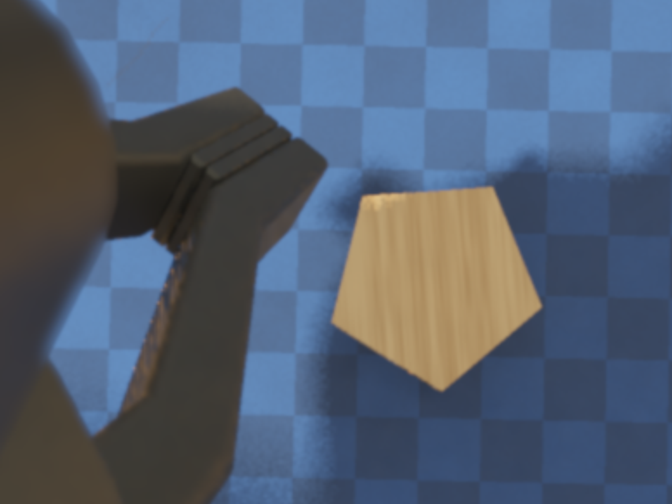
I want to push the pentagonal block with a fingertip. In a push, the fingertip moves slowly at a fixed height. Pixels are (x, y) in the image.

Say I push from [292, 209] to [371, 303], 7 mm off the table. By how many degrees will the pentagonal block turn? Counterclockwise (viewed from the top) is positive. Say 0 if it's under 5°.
21
